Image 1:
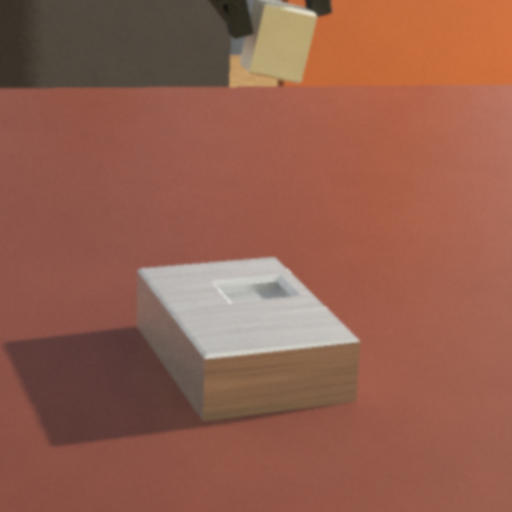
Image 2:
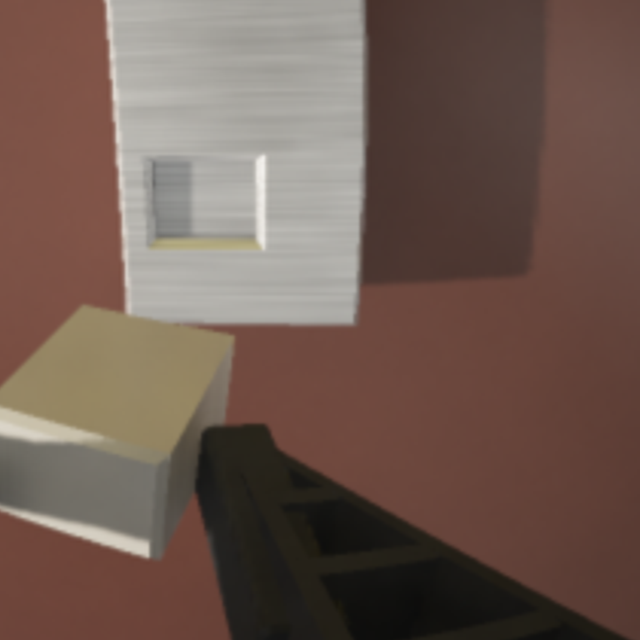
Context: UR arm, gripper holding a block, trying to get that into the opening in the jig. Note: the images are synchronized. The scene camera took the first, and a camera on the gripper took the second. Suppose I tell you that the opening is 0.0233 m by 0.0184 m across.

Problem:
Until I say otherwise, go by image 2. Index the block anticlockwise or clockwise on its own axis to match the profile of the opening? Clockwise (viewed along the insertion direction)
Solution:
anticlockwise
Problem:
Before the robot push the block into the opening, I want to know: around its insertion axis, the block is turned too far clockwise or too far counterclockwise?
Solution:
Too far clockwise
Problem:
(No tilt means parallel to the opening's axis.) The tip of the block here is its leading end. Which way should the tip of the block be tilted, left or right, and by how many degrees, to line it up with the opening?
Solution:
Left, 11 degrees
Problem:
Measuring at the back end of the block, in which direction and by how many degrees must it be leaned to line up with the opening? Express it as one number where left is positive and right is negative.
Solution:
-11°
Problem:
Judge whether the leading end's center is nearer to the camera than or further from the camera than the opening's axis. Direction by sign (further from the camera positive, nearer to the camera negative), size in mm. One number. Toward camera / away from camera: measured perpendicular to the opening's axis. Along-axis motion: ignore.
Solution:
-5.2
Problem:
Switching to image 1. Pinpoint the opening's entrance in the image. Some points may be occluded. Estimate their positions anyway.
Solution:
(255, 288)
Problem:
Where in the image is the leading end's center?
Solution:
(269, 74)
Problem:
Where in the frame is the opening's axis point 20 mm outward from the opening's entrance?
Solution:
(257, 236)
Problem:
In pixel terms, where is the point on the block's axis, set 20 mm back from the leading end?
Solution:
(283, 17)
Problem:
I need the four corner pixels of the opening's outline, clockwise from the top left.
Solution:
(217, 282), (277, 276), (294, 294), (233, 300)
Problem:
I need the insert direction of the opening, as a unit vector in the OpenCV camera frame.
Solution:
[-0.07, 0.94, 0.34]
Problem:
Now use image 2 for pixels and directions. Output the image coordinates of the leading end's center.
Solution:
(156, 366)
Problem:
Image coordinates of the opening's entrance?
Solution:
(204, 203)
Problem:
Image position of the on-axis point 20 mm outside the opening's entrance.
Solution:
(197, 235)
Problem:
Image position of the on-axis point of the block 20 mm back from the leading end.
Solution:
(88, 463)
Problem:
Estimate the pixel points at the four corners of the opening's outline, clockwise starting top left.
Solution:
(150, 164), (256, 163), (256, 242), (154, 242)
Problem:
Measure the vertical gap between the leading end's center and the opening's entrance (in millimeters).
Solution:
80.2 mm
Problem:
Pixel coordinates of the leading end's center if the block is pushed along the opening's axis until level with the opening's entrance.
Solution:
(204, 180)
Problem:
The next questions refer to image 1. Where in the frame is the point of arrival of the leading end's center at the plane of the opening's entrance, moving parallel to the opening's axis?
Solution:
(260, 293)
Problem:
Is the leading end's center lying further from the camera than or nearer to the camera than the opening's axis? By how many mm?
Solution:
nearer, 5.0 mm
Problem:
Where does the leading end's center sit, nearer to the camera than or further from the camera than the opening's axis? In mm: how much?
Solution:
nearer, 5.0 mm
